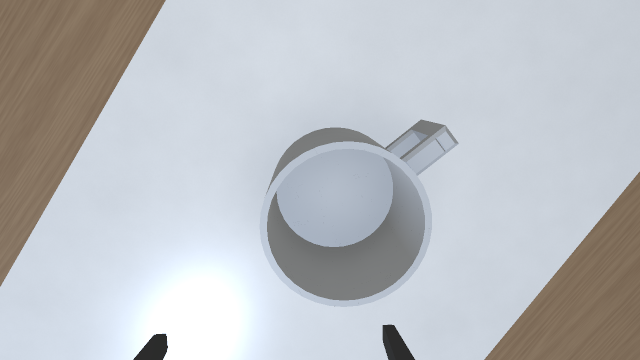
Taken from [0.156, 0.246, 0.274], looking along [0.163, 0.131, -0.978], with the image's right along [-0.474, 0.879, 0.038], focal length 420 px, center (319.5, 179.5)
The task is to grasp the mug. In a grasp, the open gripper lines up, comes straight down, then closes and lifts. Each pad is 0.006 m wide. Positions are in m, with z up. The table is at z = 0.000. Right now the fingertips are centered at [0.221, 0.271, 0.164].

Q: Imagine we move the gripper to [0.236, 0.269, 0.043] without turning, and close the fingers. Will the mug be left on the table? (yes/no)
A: no

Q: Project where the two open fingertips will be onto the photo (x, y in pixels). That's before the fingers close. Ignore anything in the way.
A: [219, 237] and [327, 233]

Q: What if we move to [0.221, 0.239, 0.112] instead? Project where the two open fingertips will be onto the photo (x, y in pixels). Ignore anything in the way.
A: [134, 232] and [290, 227]
